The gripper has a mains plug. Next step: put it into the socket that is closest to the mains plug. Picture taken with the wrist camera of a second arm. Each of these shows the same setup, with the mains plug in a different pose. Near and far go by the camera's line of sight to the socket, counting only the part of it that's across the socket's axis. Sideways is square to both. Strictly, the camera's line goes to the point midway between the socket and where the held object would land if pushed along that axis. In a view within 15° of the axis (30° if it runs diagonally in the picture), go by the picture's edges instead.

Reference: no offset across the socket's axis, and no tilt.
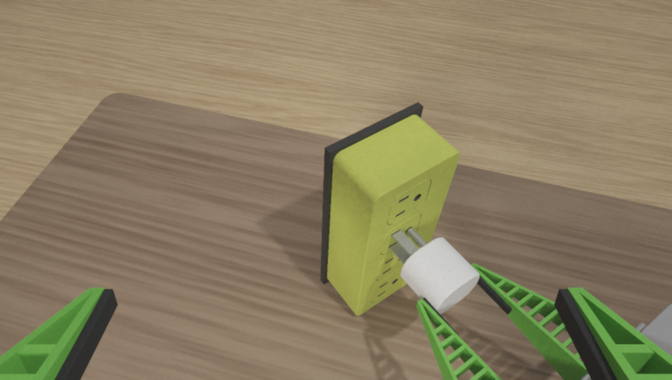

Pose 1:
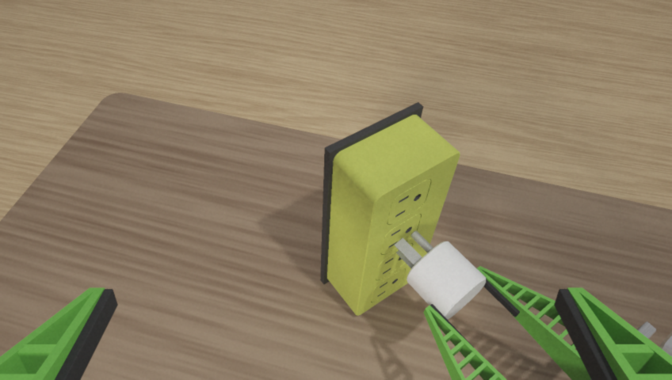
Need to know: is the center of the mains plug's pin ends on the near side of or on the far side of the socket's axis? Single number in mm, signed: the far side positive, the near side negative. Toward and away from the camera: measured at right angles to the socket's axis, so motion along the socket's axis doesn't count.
0.0
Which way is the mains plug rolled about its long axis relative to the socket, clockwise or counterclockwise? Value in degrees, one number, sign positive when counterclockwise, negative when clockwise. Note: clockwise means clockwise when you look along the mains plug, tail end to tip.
17.2

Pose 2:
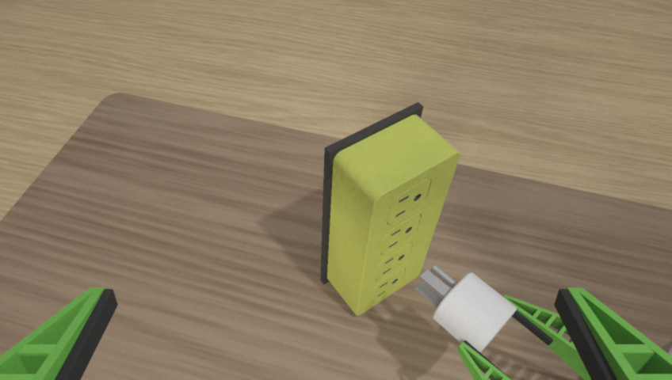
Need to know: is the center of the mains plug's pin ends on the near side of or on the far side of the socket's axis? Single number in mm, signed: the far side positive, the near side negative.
-2.2
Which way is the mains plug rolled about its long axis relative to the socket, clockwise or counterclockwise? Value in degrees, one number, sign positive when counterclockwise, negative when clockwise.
-2.0

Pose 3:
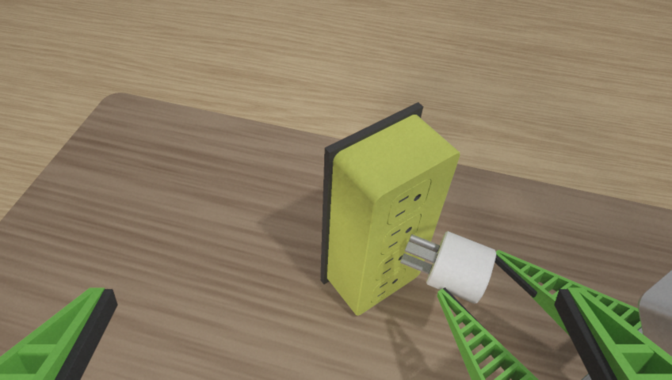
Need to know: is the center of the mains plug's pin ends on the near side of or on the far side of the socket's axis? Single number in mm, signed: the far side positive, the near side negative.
0.4
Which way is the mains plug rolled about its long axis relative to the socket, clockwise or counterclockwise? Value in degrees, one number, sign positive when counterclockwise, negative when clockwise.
-1.5

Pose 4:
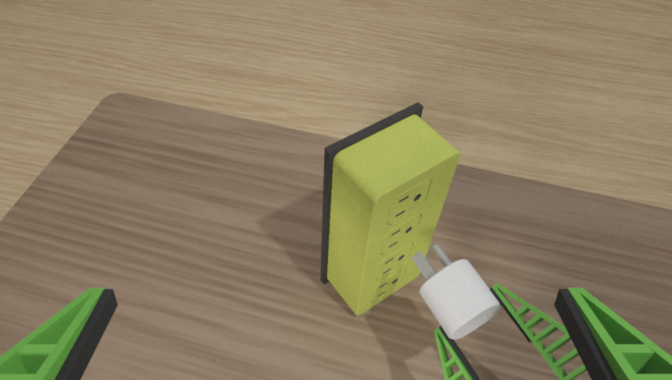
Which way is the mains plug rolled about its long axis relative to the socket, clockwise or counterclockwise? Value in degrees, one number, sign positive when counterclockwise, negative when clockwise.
30.0
